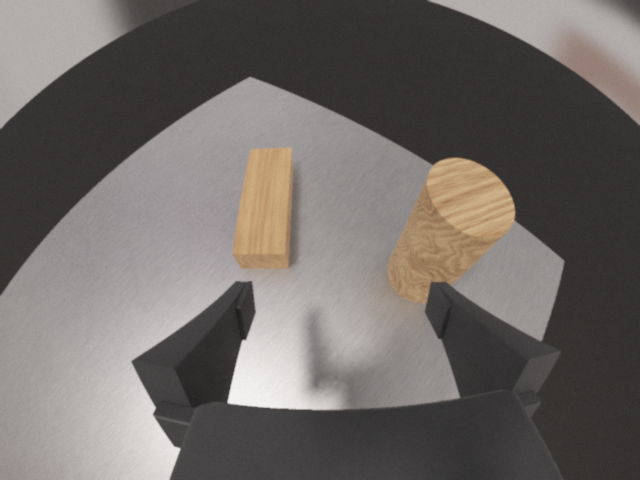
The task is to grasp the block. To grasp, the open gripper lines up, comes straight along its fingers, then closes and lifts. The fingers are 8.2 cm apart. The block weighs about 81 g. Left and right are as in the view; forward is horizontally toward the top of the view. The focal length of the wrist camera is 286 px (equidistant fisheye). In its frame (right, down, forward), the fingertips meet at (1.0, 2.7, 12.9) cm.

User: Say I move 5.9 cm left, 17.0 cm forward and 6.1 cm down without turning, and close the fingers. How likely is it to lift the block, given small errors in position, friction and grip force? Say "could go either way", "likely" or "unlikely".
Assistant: could go either way

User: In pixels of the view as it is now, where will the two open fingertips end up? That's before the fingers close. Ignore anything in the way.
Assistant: (230, 147) and (311, 145)
